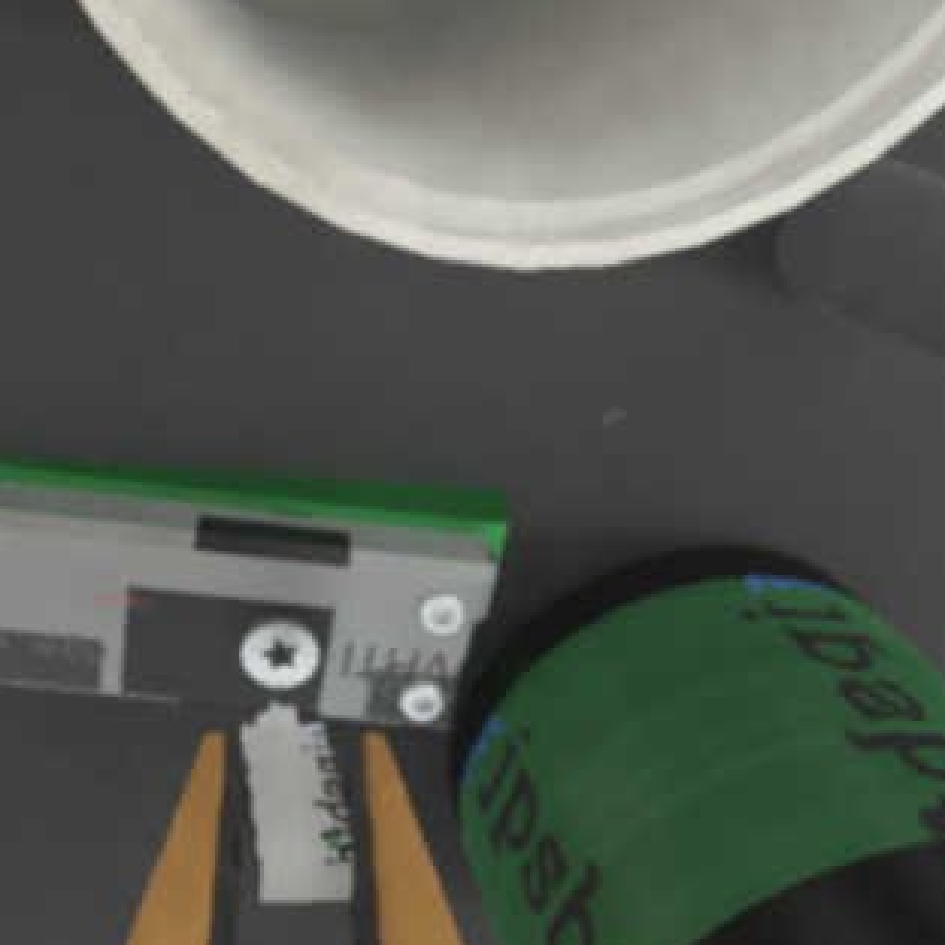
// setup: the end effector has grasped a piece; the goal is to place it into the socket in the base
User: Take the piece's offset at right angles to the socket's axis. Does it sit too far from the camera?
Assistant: Yes.
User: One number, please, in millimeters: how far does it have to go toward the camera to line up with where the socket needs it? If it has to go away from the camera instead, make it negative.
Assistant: +2.6 mm
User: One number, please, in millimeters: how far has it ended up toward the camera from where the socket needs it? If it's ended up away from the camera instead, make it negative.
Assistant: -2.6 mm
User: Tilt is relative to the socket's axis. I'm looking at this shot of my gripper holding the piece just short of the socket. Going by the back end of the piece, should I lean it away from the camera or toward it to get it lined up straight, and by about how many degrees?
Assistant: Away from the camera, 5°
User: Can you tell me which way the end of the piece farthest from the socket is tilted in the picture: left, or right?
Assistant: Right
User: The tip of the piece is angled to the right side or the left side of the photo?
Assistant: It is angled to the left side.
